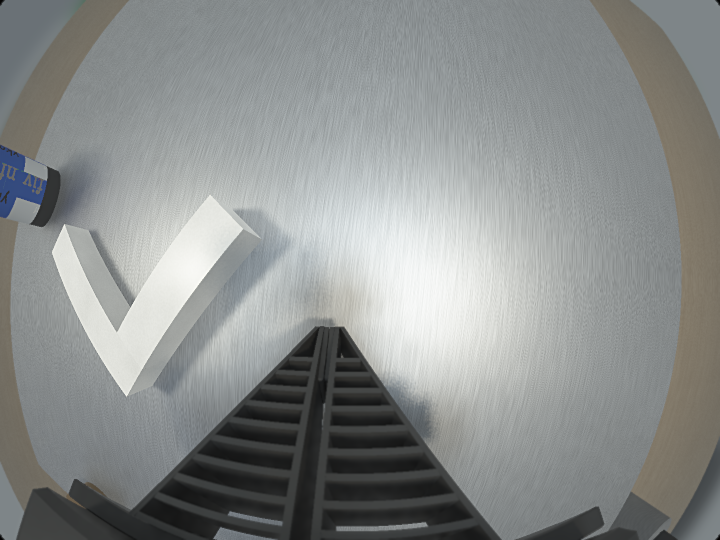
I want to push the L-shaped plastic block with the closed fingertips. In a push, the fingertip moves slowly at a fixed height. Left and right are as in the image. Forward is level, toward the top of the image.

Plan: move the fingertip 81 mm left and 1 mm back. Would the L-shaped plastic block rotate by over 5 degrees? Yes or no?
No

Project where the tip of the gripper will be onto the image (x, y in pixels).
(150, 329)

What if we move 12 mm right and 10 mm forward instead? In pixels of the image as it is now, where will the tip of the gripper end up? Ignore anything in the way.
(363, 312)
